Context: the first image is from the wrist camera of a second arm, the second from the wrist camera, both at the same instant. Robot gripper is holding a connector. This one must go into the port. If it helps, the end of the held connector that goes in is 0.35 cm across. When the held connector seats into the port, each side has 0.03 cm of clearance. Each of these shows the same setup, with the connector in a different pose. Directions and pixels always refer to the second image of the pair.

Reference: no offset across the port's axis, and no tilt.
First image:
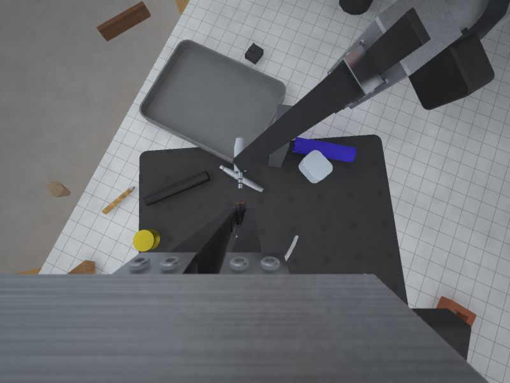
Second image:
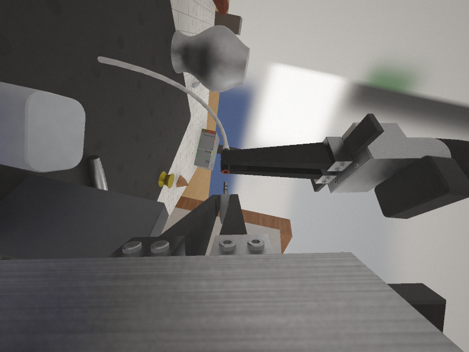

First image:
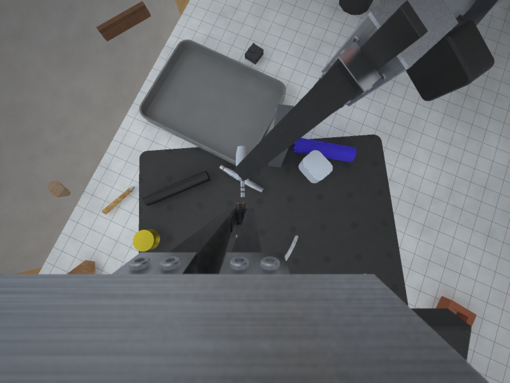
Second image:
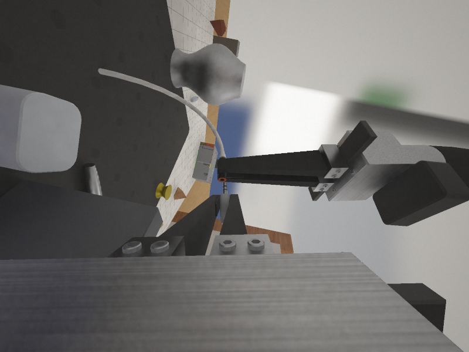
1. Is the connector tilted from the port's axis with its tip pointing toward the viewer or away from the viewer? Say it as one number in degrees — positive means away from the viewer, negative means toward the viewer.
-1
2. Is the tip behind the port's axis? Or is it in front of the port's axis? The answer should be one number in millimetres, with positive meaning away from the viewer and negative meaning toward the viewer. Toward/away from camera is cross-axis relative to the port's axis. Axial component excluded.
-2.1
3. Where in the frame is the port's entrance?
[222, 179]
